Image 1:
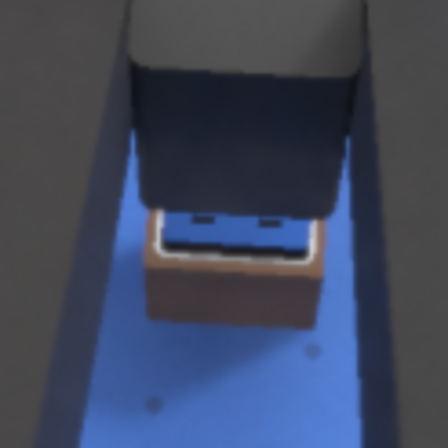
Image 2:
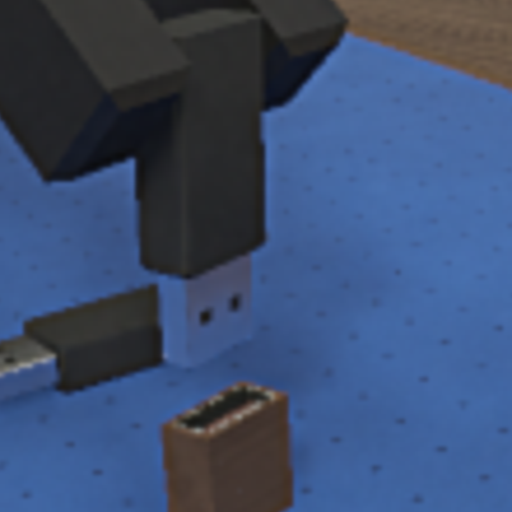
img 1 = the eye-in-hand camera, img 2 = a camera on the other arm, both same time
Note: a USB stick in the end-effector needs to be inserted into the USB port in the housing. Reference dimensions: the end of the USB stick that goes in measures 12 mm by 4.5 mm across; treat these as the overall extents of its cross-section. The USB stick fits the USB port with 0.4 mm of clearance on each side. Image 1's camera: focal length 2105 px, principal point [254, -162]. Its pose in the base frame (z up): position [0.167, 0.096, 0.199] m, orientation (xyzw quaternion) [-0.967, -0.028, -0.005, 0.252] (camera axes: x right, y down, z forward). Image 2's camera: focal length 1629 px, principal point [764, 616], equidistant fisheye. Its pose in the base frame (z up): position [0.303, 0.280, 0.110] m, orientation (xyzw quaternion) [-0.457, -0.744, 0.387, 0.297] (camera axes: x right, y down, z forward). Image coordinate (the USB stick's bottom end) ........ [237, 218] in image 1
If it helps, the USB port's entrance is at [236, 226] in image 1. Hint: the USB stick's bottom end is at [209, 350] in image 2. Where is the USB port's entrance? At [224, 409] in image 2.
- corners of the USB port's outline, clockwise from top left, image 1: [163, 192], [311, 201], [309, 261], [159, 252]
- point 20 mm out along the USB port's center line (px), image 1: [240, 141]
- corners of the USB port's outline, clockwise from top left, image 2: [174, 423], [242, 386], [273, 395], [206, 433]
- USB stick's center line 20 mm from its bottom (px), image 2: [201, 192]
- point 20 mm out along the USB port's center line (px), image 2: [215, 255]
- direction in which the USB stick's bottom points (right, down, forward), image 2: [-0.09, 0.85, 0.52]
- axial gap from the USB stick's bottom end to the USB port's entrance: 7.5 mm
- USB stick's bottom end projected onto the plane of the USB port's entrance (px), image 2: [213, 406]
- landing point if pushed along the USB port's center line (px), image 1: [235, 247]
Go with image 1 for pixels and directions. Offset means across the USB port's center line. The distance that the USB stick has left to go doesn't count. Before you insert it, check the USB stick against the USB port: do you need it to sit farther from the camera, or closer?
Farther
